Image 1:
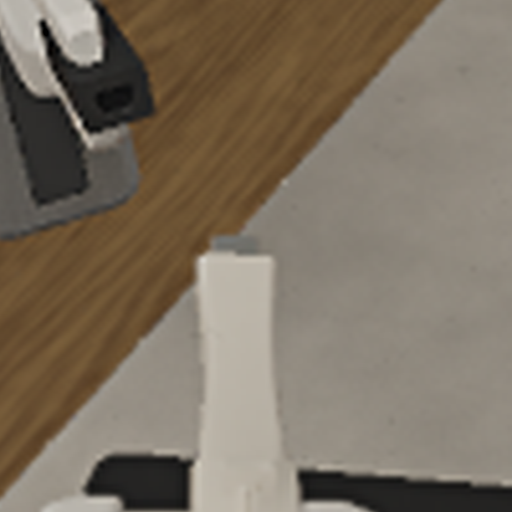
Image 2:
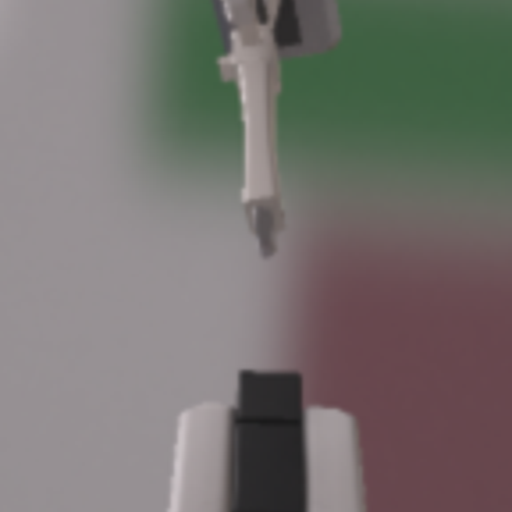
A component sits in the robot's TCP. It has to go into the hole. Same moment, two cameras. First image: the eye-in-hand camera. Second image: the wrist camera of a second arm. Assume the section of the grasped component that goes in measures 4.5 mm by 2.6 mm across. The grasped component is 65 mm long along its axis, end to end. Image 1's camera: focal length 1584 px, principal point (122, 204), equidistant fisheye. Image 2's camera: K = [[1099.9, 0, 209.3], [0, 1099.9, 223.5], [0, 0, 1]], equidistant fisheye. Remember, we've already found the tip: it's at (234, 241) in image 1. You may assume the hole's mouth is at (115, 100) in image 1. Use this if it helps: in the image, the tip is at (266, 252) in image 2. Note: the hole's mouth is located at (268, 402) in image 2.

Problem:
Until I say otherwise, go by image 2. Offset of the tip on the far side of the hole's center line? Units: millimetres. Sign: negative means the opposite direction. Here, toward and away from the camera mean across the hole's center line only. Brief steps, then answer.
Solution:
Image 2: tip at (266, 252), hole at (268, 402)
Image 1: tip at (234, 241), hole at (115, 100)
Let g be the gap along the axis, d the offset away from image 2's camera, and s the offset to the right in image 2
s ≈ -0.3 mm
In image 2 it looks 22.2 mm out along the axis: 0.62 g - 0.78 d = 22.2
In image 1 it looks 2.8 mm across the axis (right is positive): 0.95 d - 0.32 s = 2.8
Solving: g = 39.4 mm, d = 2.8 mm
Answer: 2.8
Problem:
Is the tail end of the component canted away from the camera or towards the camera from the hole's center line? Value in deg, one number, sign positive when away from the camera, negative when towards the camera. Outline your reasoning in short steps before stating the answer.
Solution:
Tip at (266, 252)
50 mm back along its center line: (255, 50)
If it were straight, that would be at (267, 116)
The difference has a component of 70.8 px towards the camera
At about 5.02 px/mm, that's 70.8 / 5.02 = 14.1 mm
Its tail end leans asin(14.1 / 50) = 16° that way, so its tip points away from the camera
Answer: -16
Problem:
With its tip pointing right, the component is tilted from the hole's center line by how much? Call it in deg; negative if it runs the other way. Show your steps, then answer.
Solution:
Tip at (266, 252)
50 mm back along its center line: (255, 50)
If it were straight, that would be at (267, 116)
The difference has a component of 11.5 px left
At about 5.42 px/mm, that's 11.5 / 5.42 = 2.1 mm
Its tail end leans asin(2.1 / 50) = 2° that way, so its tip points right
Answer: 2
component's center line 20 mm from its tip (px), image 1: (238, 349)
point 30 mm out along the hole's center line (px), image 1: (183, 209)
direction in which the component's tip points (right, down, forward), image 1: [0.04, -0.47, 0.88]
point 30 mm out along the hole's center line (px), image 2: (268, 268)
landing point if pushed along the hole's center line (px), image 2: (265, 421)
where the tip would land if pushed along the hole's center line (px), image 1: (137, 92)
